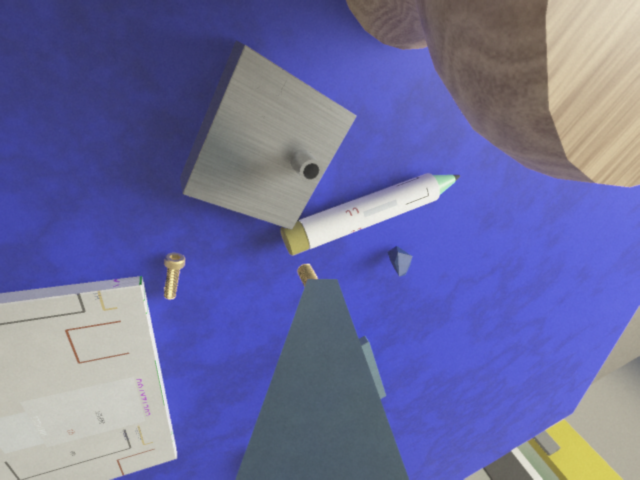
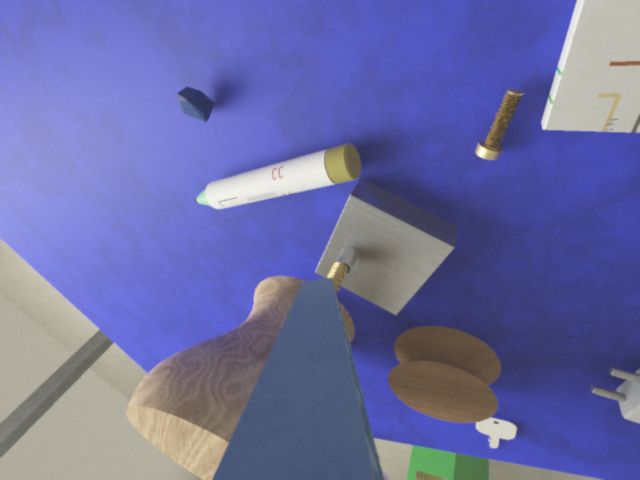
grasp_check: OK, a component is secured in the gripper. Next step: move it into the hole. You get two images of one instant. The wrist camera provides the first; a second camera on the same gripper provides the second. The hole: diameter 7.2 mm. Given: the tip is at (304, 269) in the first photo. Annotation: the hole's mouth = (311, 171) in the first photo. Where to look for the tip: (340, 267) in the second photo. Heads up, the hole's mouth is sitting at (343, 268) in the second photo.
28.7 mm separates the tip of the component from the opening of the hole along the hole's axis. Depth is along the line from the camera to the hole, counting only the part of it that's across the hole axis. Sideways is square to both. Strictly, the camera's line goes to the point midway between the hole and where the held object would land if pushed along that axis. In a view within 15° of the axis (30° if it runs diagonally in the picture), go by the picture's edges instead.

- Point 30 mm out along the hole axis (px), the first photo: (341, 204)
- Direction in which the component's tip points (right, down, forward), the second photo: [0.35, -0.61, 0.71]
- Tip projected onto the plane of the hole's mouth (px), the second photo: (361, 225)
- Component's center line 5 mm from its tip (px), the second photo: (336, 276)
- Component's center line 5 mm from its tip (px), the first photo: (308, 277)

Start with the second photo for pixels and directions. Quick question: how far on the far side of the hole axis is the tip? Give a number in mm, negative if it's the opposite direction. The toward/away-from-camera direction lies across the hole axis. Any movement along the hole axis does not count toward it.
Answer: -30.0

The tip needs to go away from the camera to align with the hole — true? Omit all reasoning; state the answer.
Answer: Yes
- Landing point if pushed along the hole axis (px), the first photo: (282, 231)
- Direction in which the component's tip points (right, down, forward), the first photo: [-0.36, -0.57, 0.74]

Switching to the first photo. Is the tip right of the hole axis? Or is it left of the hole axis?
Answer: Left

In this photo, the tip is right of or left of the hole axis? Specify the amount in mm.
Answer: Left, 25.0 mm

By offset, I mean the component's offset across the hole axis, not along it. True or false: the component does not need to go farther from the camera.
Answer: True

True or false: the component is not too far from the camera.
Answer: False
